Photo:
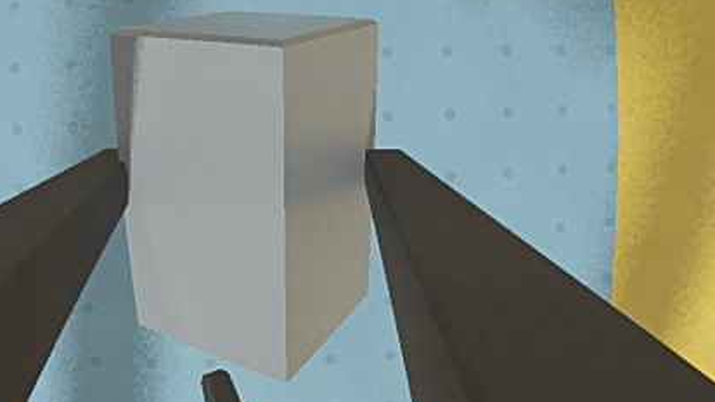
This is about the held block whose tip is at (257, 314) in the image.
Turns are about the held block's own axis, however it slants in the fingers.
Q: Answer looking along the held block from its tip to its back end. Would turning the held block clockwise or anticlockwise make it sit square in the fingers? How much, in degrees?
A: Clockwise, 30 deg

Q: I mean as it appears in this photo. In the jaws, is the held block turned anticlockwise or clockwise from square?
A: Clockwise

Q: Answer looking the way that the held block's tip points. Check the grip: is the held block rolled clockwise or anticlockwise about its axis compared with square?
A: Clockwise
